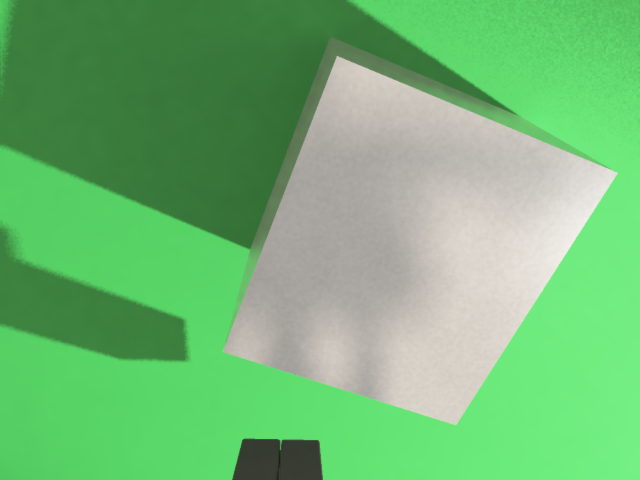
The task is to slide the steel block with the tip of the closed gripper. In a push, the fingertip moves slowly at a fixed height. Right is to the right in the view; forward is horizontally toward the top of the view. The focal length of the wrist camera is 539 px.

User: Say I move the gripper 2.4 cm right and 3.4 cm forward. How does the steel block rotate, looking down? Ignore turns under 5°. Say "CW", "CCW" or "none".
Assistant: CCW
